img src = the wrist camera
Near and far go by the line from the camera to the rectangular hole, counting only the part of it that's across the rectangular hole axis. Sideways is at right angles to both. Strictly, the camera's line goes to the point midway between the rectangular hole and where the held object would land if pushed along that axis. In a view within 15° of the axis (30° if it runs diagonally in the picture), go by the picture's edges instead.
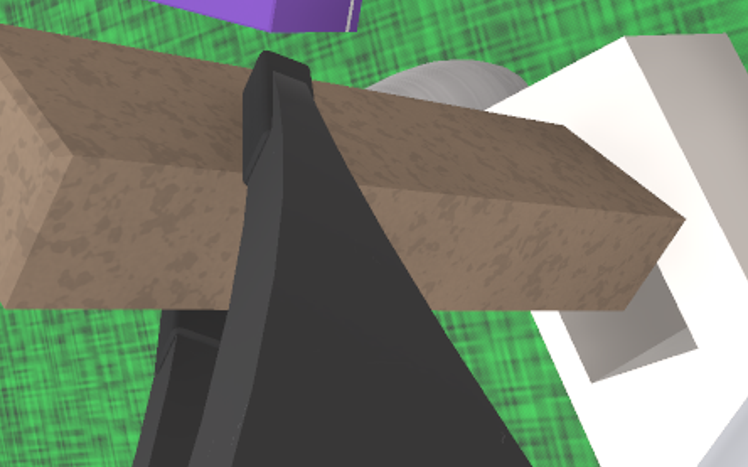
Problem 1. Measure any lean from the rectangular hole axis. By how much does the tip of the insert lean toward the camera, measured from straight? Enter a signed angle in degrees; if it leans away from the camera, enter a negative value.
5°

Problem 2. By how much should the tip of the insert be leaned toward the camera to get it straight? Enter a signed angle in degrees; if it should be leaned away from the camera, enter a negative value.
-5°

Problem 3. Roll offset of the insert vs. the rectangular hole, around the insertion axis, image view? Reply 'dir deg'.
ccw 32

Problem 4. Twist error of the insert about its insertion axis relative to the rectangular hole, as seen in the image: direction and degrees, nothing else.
counterclockwise 32°

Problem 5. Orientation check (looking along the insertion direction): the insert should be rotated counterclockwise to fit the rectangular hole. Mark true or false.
False

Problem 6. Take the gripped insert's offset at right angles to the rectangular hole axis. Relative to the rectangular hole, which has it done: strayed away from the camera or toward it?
toward

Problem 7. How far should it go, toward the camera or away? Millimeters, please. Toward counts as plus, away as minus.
-6 mm

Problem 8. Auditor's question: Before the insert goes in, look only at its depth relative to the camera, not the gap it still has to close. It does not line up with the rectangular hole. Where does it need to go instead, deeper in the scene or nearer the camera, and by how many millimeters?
Deeper in the scene, 6 mm

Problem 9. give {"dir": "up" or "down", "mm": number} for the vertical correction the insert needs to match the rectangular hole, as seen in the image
{"dir": "down", "mm": 13}

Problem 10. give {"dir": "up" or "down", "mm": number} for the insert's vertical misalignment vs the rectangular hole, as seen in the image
{"dir": "up", "mm": 13}

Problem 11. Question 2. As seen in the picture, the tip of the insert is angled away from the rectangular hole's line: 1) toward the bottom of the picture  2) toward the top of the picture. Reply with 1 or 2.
1

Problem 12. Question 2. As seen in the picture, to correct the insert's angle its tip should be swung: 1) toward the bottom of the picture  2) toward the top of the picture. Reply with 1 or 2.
2

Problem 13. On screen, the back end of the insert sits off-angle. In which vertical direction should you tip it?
Down
